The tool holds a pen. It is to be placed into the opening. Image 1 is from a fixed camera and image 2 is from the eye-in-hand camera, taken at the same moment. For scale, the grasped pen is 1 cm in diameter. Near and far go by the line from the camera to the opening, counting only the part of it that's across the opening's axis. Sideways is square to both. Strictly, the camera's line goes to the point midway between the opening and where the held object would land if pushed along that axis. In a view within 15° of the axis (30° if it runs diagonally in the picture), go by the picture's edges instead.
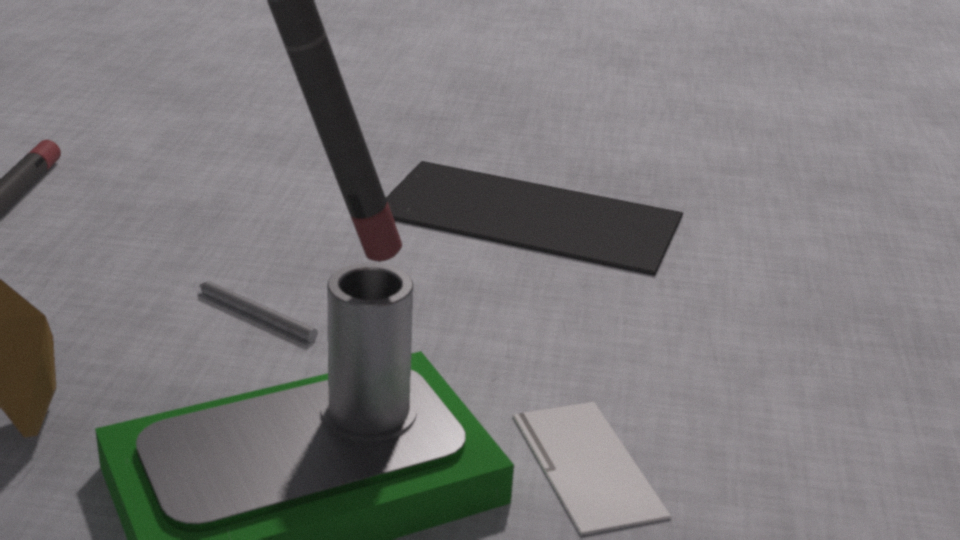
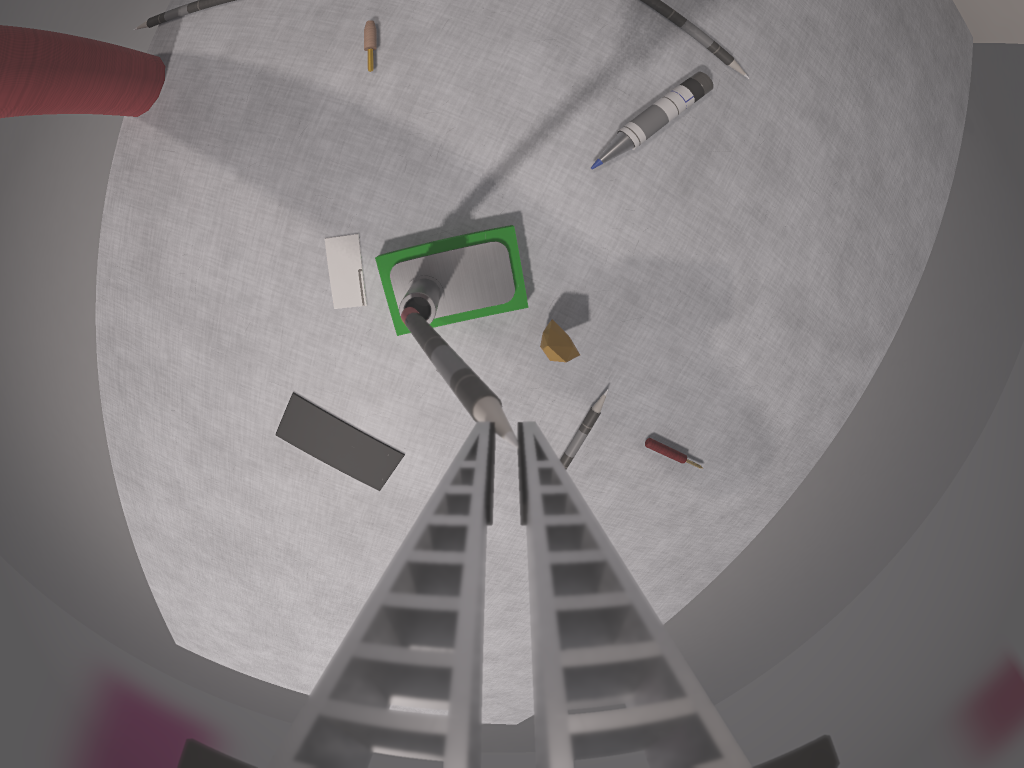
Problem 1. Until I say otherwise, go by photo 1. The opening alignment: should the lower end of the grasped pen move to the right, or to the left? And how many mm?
left, 4 mm

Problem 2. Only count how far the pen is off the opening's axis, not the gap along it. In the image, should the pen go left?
Yes

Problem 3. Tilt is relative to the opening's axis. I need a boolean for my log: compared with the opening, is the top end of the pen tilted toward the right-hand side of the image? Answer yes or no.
no

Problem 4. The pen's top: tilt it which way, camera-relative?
Away from the camera.

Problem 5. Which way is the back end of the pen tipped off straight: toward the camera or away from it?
The back end is tipped toward the camera.

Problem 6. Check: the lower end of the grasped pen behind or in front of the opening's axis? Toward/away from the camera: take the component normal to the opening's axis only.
behind

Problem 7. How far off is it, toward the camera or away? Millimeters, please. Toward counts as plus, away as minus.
-1 mm
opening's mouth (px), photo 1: [370, 283]
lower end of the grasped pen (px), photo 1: [384, 252]
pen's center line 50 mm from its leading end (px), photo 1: [321, 83]
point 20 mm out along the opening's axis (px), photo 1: [371, 214]
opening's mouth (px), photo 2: [417, 310]
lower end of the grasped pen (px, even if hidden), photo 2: [409, 315]
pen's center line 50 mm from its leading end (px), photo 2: [429, 340]
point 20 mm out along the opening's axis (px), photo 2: [413, 320]
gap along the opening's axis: 9 mm
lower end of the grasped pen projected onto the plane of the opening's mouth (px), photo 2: [411, 310]
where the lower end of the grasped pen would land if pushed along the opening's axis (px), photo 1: [384, 281]
